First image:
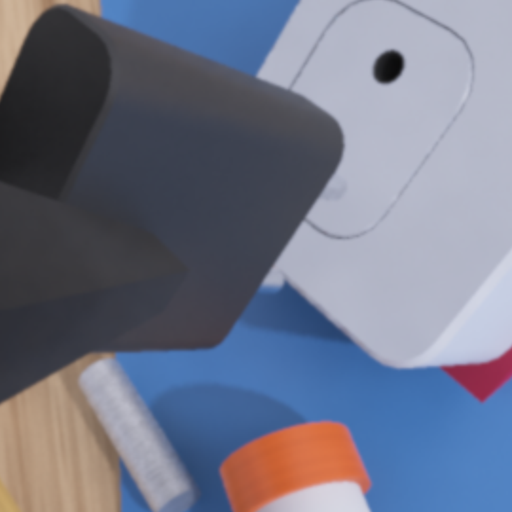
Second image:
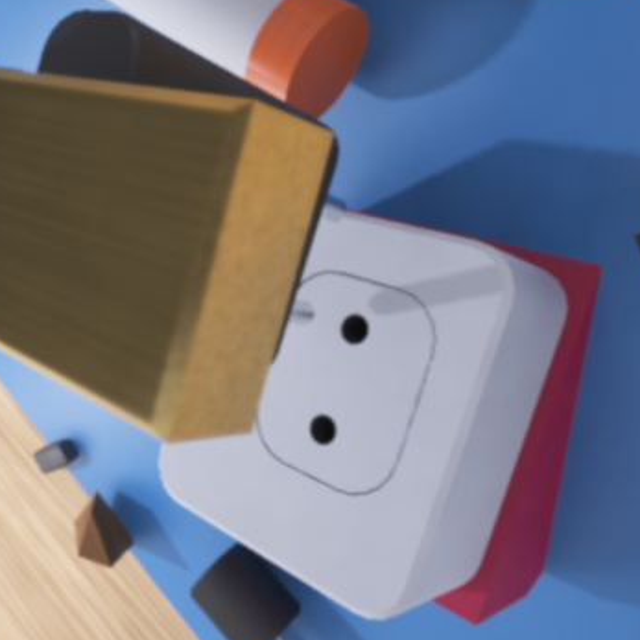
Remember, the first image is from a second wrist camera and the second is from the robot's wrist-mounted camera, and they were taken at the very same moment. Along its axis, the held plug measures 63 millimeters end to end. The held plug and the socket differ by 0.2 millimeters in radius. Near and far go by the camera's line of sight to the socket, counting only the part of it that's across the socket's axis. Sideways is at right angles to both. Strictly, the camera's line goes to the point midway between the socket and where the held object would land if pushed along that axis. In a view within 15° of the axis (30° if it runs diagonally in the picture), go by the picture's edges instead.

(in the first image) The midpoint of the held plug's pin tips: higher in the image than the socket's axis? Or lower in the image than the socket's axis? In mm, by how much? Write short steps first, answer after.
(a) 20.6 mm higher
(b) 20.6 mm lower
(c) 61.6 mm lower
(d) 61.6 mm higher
Leading end at (304, 235), socket at (354, 119)
Gap along the axis ≈ 5.1 mm
Pushed straight in, it lands at (320, 238)
Its miss has a component of 124.2 px down in the image
Scale that way ≈ 6.04 px/mm
Offset = 124.2 / 6.04 = 20.6 mm
=> b
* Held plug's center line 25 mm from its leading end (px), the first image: (213, 221)
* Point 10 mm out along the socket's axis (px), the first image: (323, 106)
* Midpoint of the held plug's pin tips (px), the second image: (321, 262)
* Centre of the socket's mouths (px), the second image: (338, 379)
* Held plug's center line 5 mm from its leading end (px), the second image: (306, 258)
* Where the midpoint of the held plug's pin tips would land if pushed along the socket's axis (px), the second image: (335, 266)
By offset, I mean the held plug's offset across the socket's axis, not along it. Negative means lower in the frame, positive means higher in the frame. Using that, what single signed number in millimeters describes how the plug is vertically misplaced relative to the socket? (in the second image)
+20.1 mm
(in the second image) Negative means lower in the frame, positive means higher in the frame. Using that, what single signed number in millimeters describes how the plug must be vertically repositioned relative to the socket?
-20.1 mm
